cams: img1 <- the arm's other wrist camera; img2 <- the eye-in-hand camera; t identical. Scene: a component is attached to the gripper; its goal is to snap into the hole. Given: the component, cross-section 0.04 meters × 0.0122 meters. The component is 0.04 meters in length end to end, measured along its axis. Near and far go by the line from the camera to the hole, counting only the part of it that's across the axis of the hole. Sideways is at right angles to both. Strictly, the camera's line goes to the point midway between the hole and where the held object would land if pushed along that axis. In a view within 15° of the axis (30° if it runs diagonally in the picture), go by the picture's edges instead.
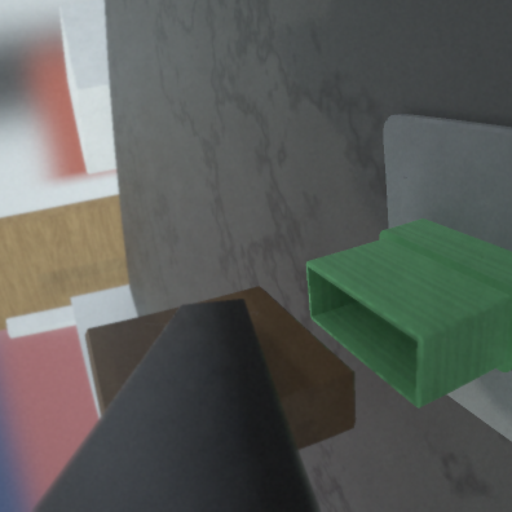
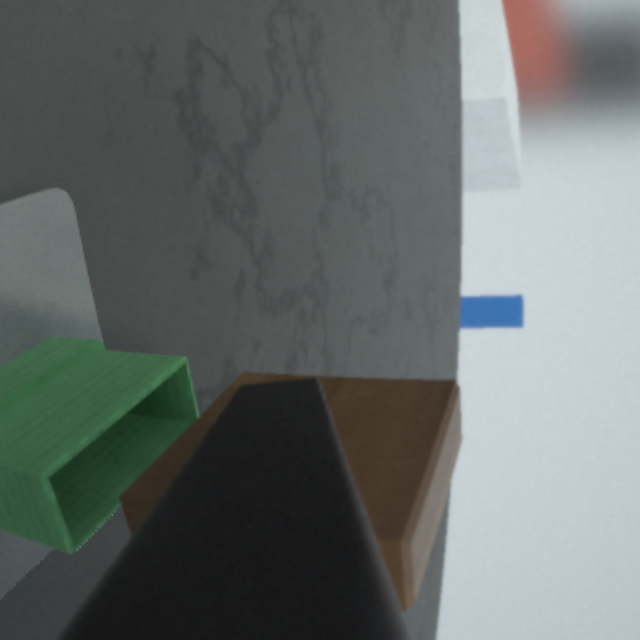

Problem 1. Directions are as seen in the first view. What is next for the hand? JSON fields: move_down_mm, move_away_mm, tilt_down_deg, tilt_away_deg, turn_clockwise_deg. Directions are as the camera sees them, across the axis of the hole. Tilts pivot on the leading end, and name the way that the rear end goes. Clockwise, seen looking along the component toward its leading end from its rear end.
{"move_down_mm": -0.5, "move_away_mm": 0.3, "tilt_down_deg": 0, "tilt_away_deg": 0, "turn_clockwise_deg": 0}
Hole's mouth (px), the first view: [355, 327]
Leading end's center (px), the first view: [305, 347]
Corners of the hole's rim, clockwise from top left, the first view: [307, 266], [417, 341], [415, 402], [311, 316]
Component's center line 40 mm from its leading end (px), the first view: [102, 405]
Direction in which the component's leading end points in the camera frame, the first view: [0.93, -0.18, 0.31]
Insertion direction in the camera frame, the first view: [0.93, -0.18, 0.31]
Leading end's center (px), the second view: [191, 457]
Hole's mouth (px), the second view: [134, 447]
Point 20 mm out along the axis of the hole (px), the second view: [237, 462]
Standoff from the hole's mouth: 12 mm
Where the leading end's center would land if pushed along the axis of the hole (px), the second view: [132, 447]
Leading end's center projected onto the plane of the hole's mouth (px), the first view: [357, 329]
